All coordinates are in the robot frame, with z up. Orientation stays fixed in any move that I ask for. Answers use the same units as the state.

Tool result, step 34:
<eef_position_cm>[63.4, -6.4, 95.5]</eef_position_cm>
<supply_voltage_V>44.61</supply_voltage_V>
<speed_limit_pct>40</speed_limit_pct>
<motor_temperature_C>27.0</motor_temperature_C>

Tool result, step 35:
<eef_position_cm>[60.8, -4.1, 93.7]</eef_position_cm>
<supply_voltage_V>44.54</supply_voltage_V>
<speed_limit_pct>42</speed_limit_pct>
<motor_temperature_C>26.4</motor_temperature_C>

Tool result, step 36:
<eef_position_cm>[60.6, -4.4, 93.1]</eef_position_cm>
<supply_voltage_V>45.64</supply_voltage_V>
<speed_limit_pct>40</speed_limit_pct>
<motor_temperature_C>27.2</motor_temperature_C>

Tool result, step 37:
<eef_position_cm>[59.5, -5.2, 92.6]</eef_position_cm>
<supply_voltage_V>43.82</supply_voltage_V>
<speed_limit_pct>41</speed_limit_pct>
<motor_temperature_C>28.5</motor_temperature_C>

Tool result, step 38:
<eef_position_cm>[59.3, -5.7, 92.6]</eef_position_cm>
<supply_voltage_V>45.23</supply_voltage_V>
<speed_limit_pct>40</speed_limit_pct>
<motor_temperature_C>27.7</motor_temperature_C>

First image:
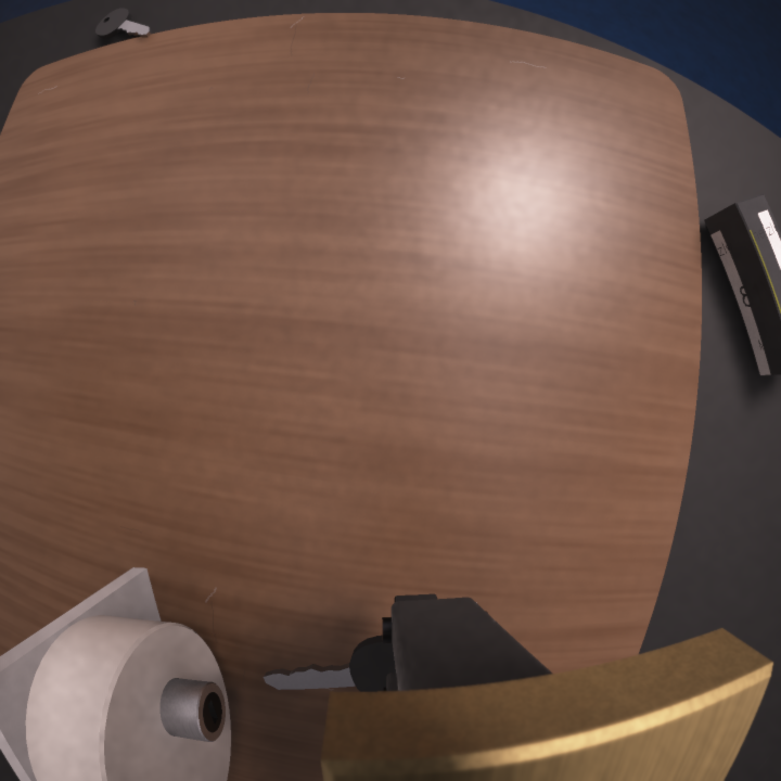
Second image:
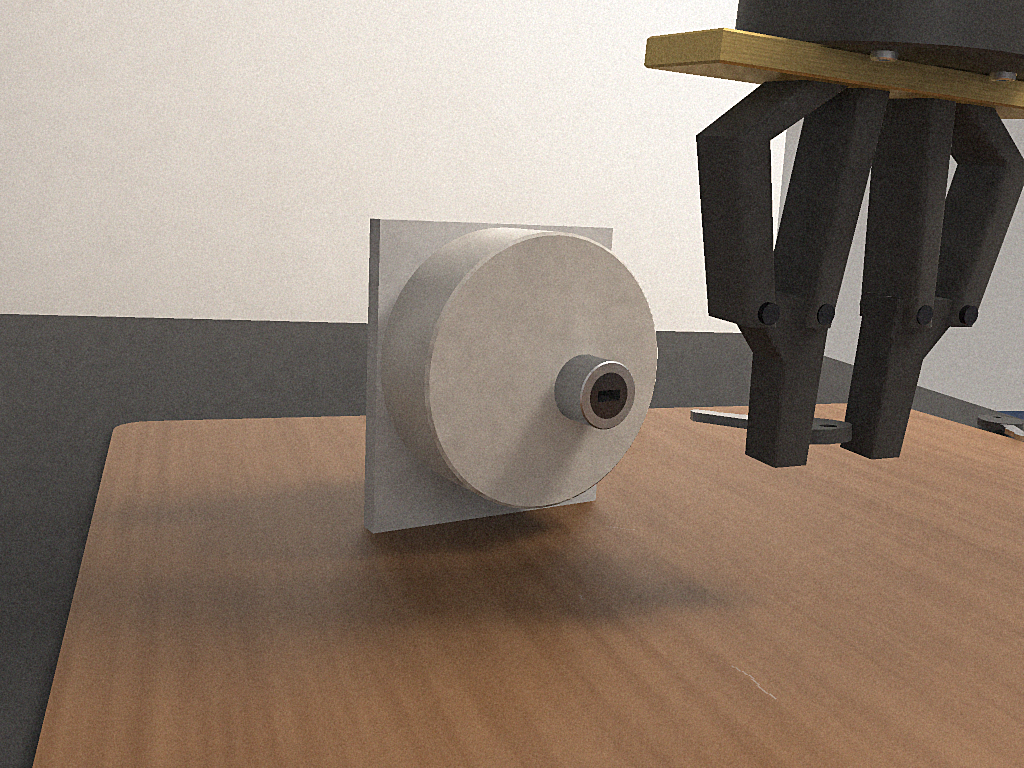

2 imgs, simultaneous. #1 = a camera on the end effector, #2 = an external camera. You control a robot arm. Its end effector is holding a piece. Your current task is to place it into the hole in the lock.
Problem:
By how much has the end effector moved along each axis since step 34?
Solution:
[-4.1, 0.7, -2.9]

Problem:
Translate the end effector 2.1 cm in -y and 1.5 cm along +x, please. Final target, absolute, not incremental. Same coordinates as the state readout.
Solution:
[60.8, -7.8, 92.6]
